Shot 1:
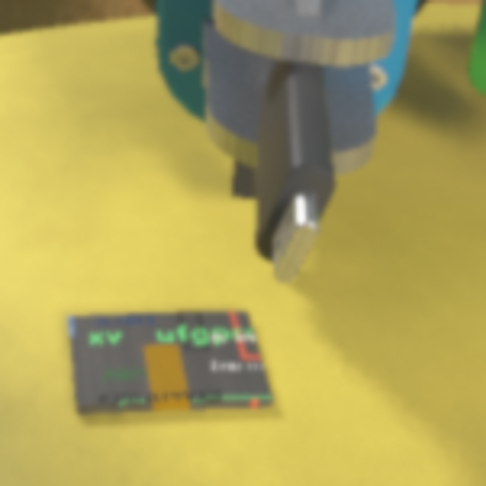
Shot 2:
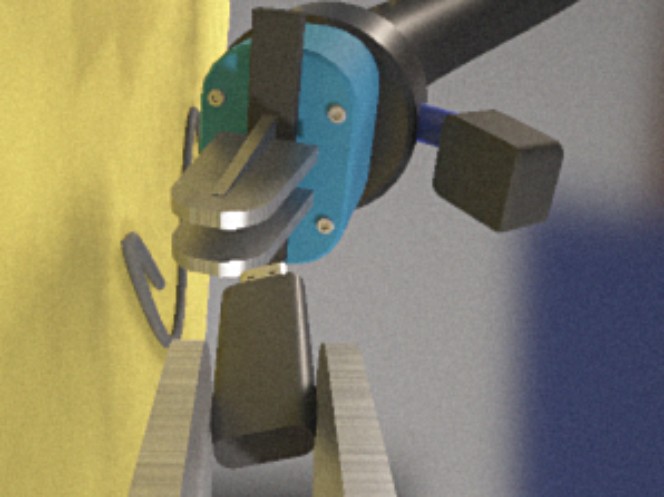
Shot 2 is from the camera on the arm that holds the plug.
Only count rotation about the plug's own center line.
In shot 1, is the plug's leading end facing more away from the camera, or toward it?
toward

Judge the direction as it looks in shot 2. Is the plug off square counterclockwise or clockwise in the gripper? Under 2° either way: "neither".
counterclockwise

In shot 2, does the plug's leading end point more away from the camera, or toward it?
away

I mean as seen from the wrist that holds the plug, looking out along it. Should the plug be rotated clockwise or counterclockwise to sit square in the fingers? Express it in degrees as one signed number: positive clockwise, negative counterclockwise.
15
